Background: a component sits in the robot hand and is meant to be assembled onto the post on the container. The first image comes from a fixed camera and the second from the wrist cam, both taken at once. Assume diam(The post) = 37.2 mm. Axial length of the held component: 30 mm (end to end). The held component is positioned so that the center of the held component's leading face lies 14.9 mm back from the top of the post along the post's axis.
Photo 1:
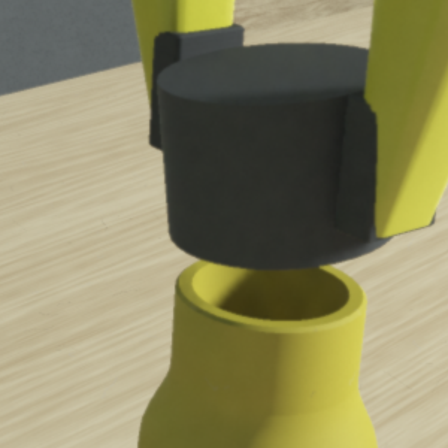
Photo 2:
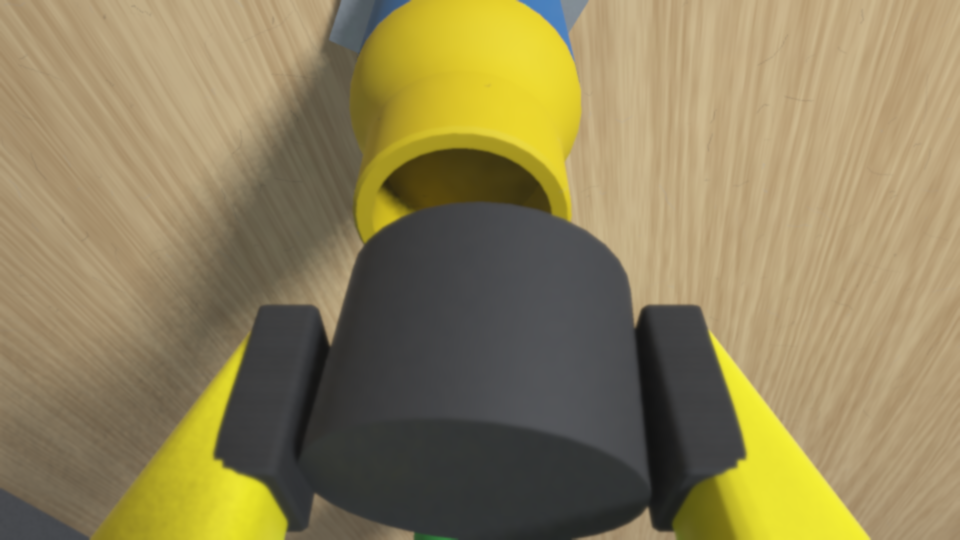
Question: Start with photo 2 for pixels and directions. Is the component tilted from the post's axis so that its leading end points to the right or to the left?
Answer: right
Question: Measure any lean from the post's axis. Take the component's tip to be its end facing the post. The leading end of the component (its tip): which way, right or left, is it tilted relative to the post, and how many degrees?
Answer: Right, 5°
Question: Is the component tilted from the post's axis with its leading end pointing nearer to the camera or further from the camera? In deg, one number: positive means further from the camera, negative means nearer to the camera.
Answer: -5
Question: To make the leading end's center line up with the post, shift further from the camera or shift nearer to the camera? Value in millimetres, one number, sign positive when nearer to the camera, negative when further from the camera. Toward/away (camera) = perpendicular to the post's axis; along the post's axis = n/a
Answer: 3
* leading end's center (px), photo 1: x=282, y=225
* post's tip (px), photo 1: x=270, y=287
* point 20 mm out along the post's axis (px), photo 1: x=278, y=190
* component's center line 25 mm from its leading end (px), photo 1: x=276, y=97
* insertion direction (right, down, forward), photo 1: [-0.03, 0.94, 0.35]
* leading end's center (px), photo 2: x=489, y=299
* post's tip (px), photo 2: x=462, y=223
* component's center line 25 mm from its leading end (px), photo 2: x=475, y=456
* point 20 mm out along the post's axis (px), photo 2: x=459, y=314
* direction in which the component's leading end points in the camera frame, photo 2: [0.08, -0.77, 0.63]
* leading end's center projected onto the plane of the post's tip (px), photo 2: x=488, y=235
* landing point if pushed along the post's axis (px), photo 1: x=276, y=298
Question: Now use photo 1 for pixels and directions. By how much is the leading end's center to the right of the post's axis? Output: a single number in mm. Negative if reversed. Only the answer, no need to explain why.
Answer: 1
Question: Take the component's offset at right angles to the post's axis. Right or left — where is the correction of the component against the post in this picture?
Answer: Left
